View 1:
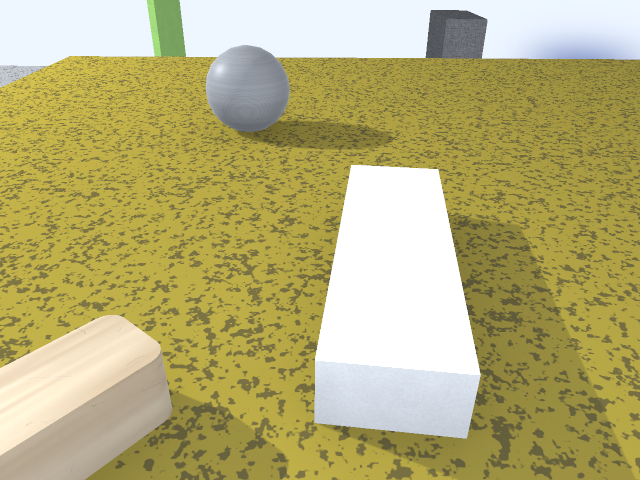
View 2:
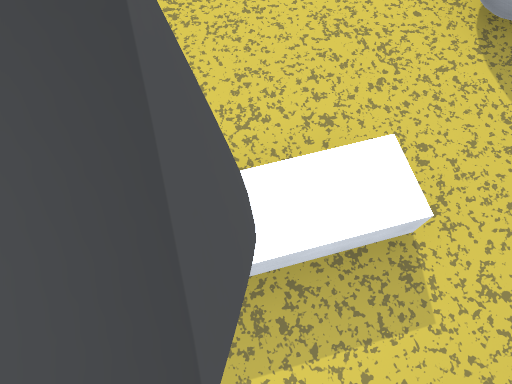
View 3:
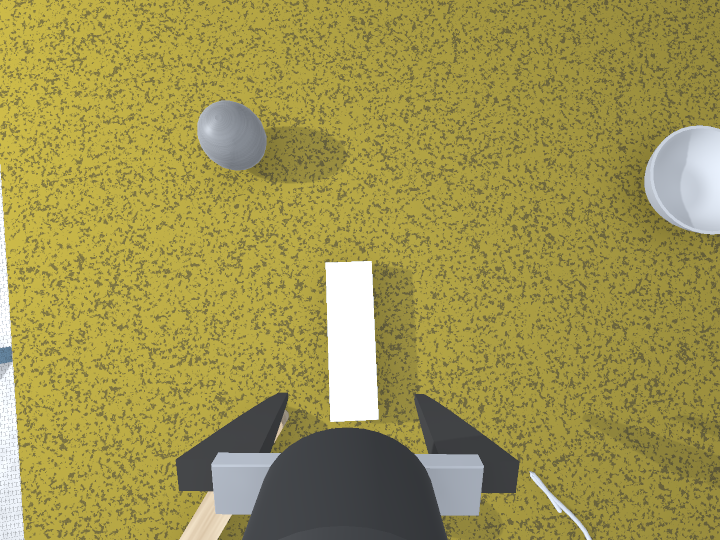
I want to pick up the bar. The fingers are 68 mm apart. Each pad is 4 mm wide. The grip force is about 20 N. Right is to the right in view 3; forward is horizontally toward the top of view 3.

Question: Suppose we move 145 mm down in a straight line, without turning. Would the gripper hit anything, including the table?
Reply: Yes
